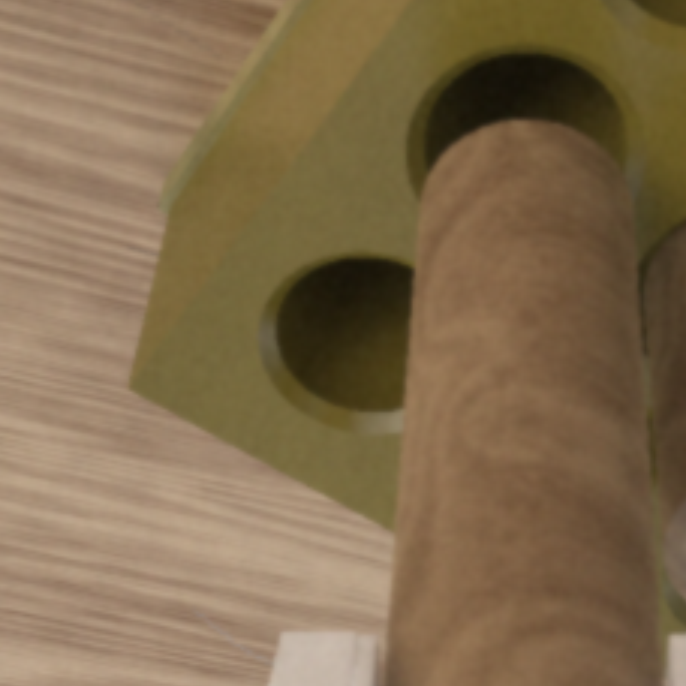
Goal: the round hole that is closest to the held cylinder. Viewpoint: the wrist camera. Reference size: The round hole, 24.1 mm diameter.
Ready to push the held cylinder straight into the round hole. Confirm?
Yes. It's lined up and straight, so push it straight in.
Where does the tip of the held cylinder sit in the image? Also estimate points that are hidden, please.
(526, 209)
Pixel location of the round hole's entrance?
(525, 157)
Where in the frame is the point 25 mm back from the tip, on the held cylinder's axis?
(525, 341)
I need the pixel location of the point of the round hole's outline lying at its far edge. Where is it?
(526, 246)
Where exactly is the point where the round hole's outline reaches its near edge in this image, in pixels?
(525, 60)
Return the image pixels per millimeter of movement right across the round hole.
8.6
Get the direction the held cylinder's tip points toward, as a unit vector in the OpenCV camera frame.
[0.00, -0.73, 0.68]
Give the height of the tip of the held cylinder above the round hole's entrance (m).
0.011
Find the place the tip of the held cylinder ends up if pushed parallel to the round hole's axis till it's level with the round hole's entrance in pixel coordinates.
(526, 157)
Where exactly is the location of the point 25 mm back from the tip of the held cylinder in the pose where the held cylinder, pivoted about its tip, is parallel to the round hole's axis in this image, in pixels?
(526, 342)
